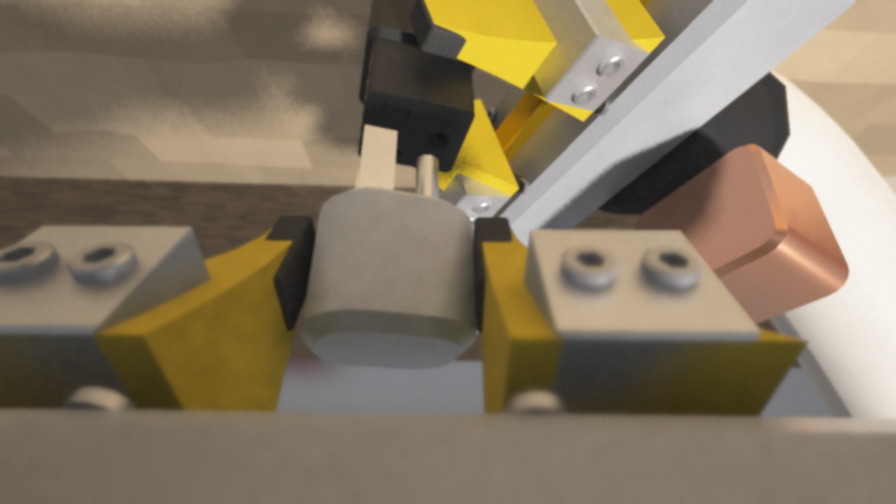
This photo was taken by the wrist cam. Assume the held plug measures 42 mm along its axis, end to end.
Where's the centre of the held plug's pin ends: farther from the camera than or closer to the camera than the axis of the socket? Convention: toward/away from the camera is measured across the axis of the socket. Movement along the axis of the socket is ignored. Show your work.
Tip at x=400, y=155, socket at x=413, y=136
Gap along the axis ≈ 9.5 mm
Pushed straight in, it lands at x=402, y=122
Its miss has a component of 12.4 px closer to the camera
Scale that way ≈ 3.23 px/mm
Offset = 12.4 / 3.23 = 3.8 mm
Final answer: Closer
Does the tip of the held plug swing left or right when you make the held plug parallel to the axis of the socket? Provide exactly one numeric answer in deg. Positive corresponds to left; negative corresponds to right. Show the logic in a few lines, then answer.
Tip at x=400, y=155
30 mm back along its center line: x=392, y=284
If it were straight, that would be at x=392, y=284
The difference has a component of 0.0 px right
At about 5.66 px/mm, that's 0.0 / 5.66 = 0.0 mm
Its tail end leans asin(0.0 / 30) = 0° that way
Final answer: 0
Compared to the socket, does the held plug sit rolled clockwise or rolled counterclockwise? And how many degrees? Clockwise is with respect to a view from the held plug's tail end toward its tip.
Clockwise, 1°
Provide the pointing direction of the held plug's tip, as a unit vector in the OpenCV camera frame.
[-0.01, -0.87, 0.49]
